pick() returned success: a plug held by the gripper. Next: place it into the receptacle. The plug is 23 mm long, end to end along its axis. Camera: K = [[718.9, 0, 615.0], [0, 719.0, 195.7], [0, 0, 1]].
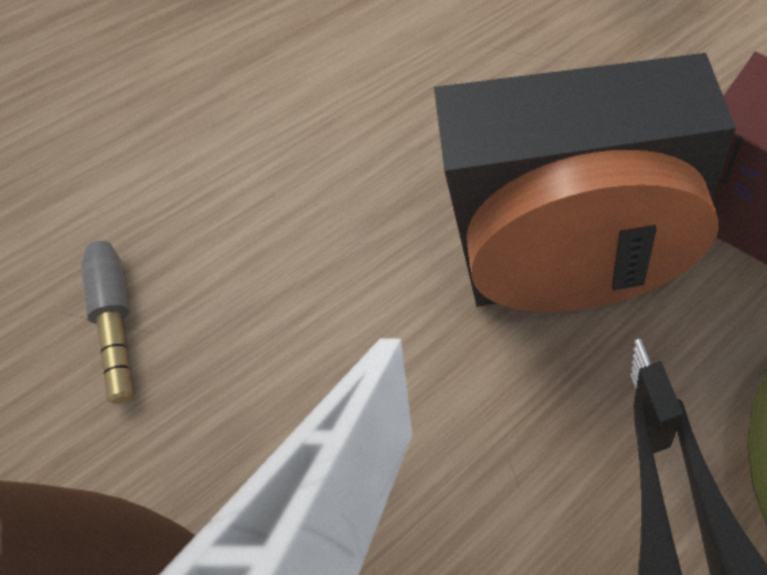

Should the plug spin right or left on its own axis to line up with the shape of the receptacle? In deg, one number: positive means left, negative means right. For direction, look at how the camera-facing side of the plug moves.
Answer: -2
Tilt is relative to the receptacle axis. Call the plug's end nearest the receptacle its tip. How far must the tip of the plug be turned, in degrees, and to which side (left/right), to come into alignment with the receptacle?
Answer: 8 degrees, right
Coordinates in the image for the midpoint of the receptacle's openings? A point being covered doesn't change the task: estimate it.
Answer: (633, 262)
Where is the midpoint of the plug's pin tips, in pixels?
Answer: (635, 357)
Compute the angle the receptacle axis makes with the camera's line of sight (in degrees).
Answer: 64°
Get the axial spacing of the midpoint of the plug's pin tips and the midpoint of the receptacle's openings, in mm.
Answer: 27.8 mm
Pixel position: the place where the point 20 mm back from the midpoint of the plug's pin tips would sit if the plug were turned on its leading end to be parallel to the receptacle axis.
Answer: (653, 429)
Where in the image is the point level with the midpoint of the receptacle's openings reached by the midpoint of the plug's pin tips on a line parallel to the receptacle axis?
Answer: (613, 269)
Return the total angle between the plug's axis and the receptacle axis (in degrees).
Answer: 8°
